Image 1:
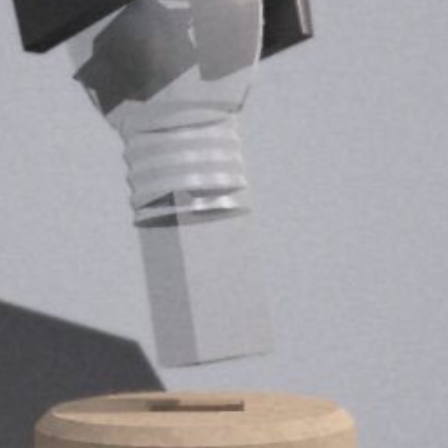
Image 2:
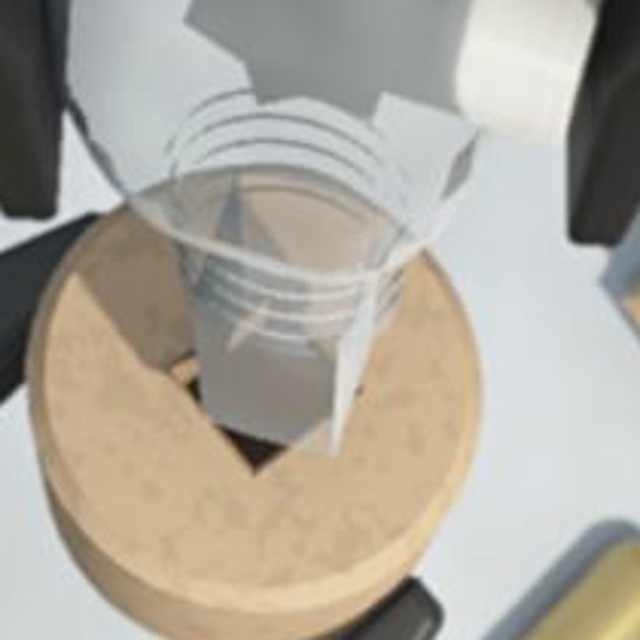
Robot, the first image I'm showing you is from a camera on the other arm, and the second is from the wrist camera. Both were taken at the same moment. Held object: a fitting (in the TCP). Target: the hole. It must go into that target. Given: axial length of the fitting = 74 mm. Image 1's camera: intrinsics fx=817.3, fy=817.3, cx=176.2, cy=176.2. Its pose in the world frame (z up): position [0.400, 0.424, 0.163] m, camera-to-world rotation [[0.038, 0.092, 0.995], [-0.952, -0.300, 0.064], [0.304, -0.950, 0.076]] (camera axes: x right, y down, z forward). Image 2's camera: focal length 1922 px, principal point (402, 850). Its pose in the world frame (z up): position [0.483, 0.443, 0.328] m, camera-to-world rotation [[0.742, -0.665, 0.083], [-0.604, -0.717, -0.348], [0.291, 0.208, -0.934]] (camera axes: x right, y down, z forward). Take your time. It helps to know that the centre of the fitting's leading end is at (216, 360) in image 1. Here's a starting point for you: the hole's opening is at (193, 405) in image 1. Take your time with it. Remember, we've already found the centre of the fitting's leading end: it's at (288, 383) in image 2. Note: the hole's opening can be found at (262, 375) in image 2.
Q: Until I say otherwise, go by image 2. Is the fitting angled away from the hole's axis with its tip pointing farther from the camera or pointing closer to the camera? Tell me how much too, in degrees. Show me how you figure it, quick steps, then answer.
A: Tip at (288, 383)
50 mm back along its center line: (289, 60)
If it were straight, that would be at (339, 147)
The difference has a component of 76.3 px farther from the camera
At about 14.22 px/mm, that's 76.3 / 14.22 = 5.4 mm
Its tail end leans asin(5.4 / 50) = 6° that way, so its tip points closer to the camera
Final answer: Closer, 6°
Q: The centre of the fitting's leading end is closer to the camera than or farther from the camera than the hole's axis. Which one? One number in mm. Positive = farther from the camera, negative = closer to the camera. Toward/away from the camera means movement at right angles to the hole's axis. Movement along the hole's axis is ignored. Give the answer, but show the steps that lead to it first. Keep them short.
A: Image 2: tip at (288, 383), hole at (262, 375)
Image 1: tip at (216, 360), hole at (193, 405)
Let g be the gap along the axis, d the offset away from image 2's camera, and s the offset to the right in image 2
s ≈ 2.5 mm
In image 2 it looks -0.2 mm out along the axis: 0.32 g + 0.95 d - 0.02 s = -0.2
In image 1 it looks 6.1 mm out along the axis: 0.99 g + 0.09 d + 0.07 s = 6.1
Solving: g = 6.2 mm, d = -2.2 mm
Final answer: -2.2
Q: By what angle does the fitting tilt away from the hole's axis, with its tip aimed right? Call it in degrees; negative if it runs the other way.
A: 5
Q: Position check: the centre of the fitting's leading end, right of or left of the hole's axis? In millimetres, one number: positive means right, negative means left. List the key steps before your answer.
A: Tip at (288, 383), hole at (262, 375)
Gap along the axis ≈ 6.2 mm
Pushed straight in, it lands at (283, 403)
Its miss has a component of 26.2 px right
Scale that way ≈ 10.47 px/mm
Offset = 26.2 / 10.47 = 2.5 mm
Final answer: 2.5
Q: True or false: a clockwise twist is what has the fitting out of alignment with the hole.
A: False
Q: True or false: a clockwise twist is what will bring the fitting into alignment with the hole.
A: True
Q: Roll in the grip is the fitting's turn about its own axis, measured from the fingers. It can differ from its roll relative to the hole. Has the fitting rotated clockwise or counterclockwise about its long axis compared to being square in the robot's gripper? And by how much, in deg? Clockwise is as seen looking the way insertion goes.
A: Clockwise, 16°
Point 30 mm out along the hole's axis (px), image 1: (189, 196)
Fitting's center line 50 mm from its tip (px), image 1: (164, 33)
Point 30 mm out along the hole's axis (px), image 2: (283, 256)
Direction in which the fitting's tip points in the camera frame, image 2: [-0.06, 0.20, 0.98]
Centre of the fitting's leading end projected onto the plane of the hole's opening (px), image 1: (217, 405)
